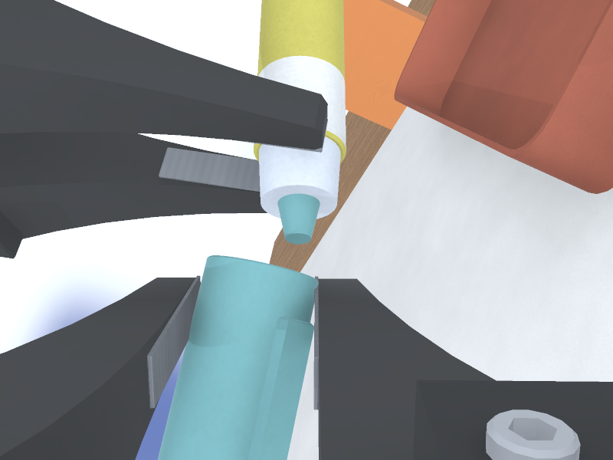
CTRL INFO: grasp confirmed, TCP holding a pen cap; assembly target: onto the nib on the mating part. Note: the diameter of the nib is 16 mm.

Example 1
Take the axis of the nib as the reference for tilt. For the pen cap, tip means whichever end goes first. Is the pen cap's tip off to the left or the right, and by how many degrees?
The right, 11°
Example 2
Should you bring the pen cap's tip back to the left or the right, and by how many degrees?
The left, 11°
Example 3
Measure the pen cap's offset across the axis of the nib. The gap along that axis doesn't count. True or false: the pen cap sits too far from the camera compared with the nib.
False
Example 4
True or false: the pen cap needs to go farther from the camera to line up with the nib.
True
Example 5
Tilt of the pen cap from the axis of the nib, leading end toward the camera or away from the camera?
Toward
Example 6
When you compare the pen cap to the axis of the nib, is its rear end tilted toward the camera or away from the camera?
Away
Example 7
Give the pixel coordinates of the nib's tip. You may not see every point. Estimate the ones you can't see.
[298, 238]
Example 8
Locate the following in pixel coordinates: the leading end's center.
[263, 269]
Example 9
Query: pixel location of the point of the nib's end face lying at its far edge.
[297, 244]
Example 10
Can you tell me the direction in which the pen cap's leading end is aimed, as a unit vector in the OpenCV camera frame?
[0.21, -0.96, 0.18]
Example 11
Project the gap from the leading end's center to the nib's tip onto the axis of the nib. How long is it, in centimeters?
0.81 cm
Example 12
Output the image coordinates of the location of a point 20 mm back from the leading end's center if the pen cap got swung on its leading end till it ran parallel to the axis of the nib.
[258, 388]
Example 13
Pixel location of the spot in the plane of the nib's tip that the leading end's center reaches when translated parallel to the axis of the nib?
[265, 226]
